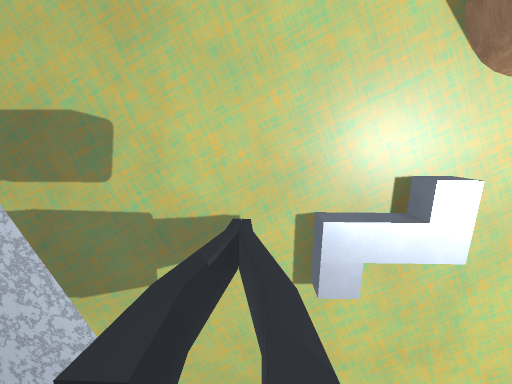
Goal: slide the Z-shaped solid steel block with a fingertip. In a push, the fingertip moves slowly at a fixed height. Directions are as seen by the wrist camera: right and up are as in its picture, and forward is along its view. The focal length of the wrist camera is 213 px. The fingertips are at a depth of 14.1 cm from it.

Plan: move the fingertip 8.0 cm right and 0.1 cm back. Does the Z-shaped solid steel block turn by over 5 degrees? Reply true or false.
false

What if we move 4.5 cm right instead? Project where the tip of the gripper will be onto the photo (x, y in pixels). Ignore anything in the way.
[309, 235]

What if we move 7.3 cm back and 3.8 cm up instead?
[226, 163]

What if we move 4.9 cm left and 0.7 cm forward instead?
[172, 233]

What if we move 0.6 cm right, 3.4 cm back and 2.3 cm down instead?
[248, 295]

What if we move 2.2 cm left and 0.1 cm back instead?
[207, 236]

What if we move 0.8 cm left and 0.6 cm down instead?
[229, 244]
